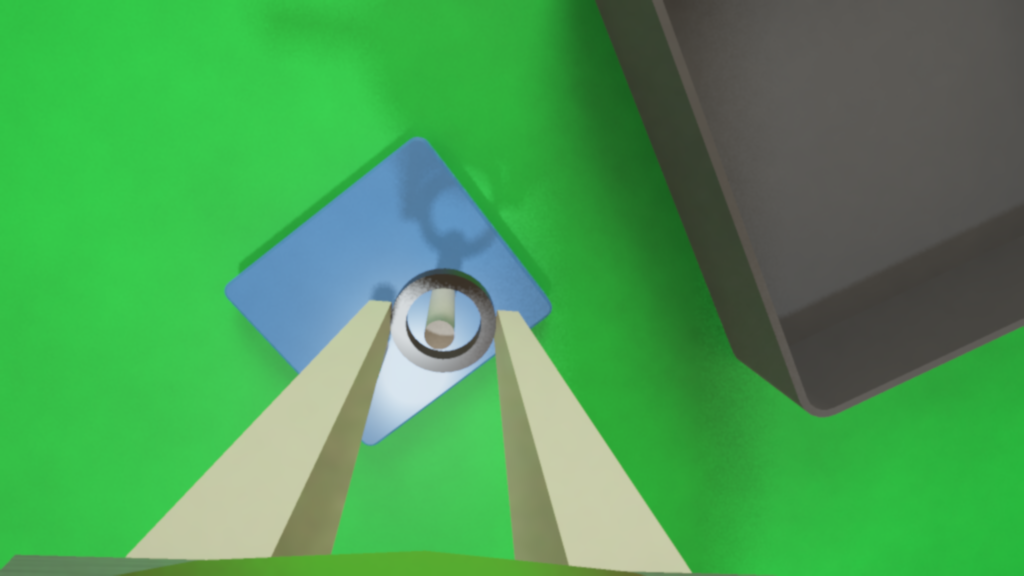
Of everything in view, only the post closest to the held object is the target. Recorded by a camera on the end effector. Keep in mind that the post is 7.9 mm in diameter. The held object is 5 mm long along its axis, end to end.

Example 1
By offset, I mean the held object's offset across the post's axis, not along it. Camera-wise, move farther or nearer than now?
Farther
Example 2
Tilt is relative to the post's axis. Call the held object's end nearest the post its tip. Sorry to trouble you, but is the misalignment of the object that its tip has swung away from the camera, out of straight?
No
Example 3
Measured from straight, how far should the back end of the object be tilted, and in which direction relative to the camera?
4°, toward the camera
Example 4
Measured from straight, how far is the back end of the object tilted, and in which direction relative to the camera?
4°, away from the camera
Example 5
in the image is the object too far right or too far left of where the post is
too far right
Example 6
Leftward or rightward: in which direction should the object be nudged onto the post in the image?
Leftward
